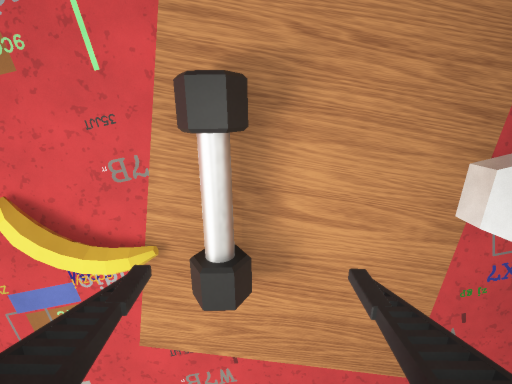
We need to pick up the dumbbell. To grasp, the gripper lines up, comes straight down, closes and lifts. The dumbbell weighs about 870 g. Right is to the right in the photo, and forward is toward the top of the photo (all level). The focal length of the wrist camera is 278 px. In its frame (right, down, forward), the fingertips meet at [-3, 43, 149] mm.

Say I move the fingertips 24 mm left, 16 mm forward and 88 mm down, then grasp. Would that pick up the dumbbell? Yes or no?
Yes

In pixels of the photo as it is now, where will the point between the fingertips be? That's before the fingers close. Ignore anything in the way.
[222, 195]
